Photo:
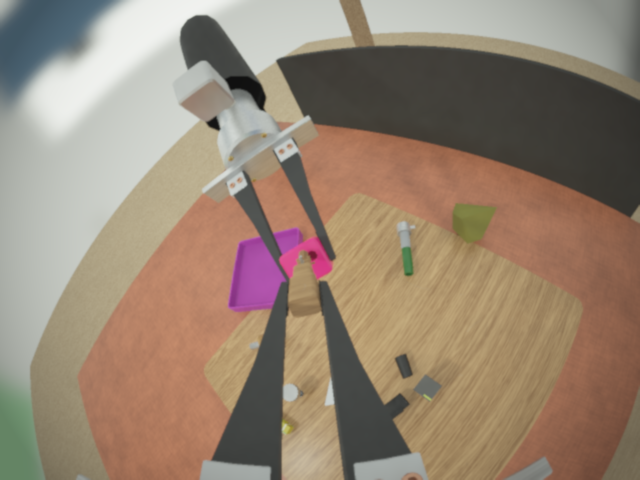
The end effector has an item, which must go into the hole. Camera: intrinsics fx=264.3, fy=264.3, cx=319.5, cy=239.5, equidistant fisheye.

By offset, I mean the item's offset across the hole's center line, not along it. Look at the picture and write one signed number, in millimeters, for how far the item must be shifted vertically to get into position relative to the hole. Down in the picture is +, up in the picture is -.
+1.6 mm

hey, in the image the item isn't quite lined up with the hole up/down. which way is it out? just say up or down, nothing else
up

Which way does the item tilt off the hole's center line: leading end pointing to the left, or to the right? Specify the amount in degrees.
9 degrees left

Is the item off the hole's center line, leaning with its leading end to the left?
yes

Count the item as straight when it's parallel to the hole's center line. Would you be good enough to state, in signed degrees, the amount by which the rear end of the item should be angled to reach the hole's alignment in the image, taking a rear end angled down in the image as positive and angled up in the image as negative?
-17°

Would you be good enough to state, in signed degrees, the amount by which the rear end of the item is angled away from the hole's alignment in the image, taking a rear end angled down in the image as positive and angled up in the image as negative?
+17°
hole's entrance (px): (312, 255)
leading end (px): (303, 254)
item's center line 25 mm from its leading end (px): (303, 274)
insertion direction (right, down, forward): [0.09, -0.11, 0.99]
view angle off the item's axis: 26 degrees
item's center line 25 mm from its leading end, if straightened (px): (296, 261)
